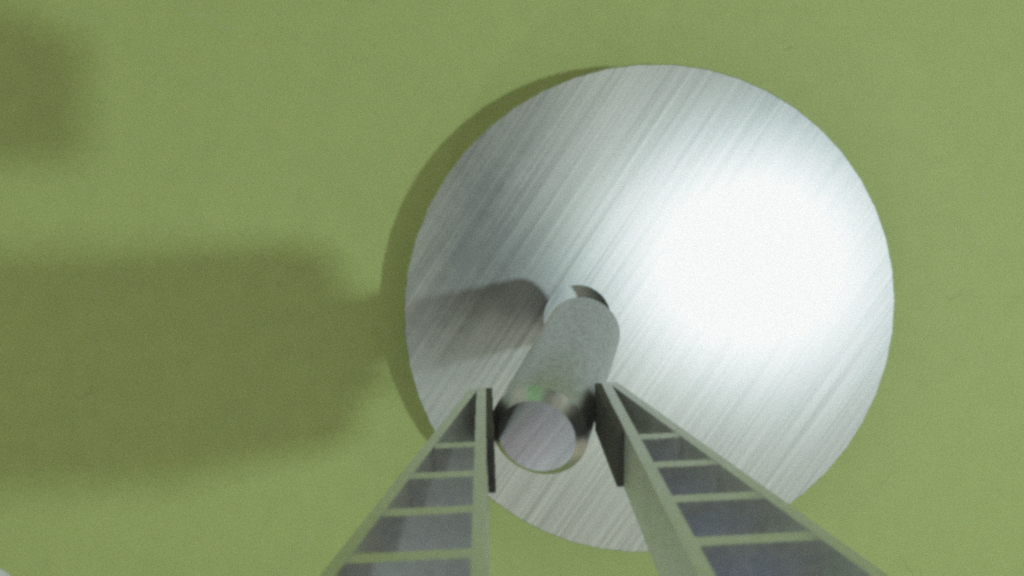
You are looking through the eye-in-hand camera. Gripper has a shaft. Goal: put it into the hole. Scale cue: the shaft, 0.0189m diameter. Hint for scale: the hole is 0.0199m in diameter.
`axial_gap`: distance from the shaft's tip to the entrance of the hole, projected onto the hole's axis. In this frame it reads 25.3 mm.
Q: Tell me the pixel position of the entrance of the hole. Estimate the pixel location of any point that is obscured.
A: [577, 318]

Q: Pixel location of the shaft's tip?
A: [584, 329]

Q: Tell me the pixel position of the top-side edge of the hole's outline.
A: [577, 284]

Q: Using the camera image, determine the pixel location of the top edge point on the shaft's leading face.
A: [583, 302]

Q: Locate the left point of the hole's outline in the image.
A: [543, 318]

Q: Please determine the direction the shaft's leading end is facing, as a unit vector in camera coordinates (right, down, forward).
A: [0.27, -0.32, 0.91]

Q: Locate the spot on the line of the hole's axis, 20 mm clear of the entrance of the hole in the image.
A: [587, 330]

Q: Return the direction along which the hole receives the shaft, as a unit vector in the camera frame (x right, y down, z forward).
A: [-0.03, -0.11, 0.99]

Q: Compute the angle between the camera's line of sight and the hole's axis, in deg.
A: 12 degrees

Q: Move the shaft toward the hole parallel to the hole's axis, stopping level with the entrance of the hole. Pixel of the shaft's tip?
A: [572, 314]

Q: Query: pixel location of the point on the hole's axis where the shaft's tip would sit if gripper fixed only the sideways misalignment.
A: [590, 333]

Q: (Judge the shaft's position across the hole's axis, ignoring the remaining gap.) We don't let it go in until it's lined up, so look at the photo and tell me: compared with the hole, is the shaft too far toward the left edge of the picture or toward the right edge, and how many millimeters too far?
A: Toward the left edge, 1.5 mm

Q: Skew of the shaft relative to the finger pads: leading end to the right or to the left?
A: Right

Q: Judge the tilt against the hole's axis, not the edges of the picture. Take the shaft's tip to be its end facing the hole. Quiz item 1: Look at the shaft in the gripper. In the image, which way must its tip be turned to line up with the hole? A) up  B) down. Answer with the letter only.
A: B

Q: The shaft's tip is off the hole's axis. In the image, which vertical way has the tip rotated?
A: Up

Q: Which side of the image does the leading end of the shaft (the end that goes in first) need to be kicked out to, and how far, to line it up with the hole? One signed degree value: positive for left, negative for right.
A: 17°

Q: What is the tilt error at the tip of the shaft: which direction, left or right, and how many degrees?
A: Right, 17°

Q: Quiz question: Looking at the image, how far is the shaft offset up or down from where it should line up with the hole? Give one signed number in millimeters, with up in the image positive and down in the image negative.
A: +1.2 mm

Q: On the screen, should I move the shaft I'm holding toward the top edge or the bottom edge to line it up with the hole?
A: bottom
